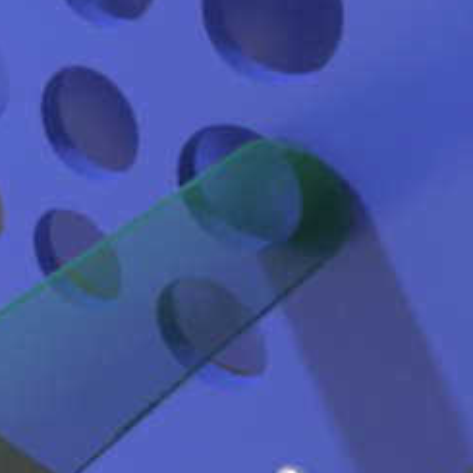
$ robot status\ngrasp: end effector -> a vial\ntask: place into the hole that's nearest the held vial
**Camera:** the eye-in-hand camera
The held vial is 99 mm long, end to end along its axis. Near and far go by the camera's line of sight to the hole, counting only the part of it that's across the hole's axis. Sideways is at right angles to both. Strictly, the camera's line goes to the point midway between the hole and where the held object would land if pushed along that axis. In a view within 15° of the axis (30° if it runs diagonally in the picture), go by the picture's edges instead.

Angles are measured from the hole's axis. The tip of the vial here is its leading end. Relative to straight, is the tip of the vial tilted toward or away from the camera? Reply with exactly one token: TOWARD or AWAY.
TOWARD

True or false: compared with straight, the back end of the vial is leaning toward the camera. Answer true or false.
false

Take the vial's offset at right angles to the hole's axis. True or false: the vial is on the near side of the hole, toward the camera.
True

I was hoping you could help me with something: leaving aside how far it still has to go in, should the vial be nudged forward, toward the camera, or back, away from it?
back

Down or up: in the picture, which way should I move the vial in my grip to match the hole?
up

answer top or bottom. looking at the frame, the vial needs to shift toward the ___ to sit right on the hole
top

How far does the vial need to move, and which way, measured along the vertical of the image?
4.6 mm toward the top
